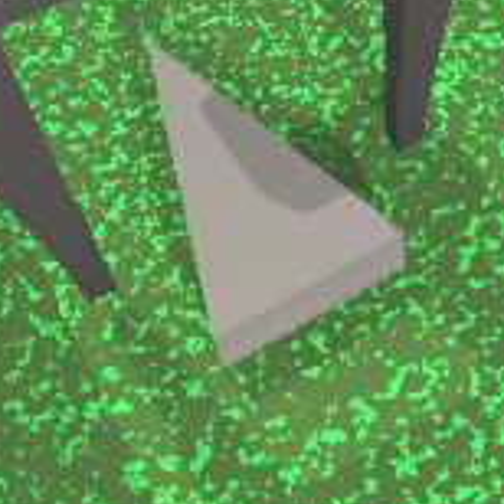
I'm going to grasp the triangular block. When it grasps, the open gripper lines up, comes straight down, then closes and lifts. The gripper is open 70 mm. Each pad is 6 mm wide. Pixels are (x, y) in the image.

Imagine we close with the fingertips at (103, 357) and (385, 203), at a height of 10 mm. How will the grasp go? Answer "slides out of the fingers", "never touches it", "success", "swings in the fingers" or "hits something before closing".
success
